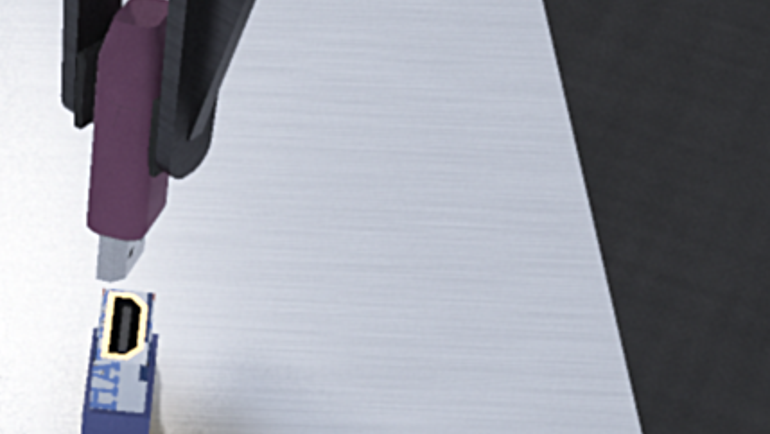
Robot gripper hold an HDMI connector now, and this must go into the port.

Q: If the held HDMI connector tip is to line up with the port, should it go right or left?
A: Right
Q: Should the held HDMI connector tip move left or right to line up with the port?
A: Right
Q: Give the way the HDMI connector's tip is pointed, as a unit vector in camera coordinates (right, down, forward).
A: [-0.03, 0.81, 0.58]
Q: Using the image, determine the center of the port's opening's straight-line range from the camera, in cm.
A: 38.0 cm
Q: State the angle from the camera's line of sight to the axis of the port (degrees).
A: 46
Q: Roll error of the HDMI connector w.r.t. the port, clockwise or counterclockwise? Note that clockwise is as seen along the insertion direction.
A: Clockwise
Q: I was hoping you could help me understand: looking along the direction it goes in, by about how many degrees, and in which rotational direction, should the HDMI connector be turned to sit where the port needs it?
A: 15° counterclockwise
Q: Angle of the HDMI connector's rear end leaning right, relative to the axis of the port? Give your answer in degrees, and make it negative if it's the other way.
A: 0
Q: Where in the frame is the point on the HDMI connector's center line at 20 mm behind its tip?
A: [131, 157]
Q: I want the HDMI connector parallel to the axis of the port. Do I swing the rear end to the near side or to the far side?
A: Near side
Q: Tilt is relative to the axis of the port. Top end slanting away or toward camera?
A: away
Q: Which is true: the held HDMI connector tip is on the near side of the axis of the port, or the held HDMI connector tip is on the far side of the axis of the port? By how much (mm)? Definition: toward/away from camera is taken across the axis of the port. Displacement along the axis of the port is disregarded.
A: 1.4 mm to the near side
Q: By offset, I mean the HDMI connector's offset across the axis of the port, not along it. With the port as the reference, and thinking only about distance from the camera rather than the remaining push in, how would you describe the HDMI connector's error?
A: Closer to the camera than the target
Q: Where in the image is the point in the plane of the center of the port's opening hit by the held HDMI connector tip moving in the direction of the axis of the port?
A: [116, 330]
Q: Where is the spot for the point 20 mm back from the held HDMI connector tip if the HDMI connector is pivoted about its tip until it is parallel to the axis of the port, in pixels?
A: [129, 170]
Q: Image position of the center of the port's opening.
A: [125, 325]
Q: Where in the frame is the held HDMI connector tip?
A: [122, 263]
